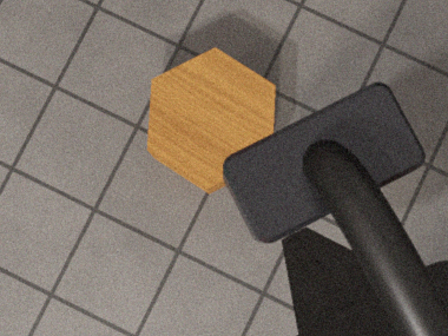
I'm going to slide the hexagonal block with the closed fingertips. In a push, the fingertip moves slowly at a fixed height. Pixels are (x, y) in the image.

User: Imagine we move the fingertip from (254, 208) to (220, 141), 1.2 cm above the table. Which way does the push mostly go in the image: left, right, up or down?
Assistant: up

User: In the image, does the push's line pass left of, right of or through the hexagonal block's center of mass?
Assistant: Through it

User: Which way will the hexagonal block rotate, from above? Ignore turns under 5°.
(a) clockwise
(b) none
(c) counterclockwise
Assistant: b
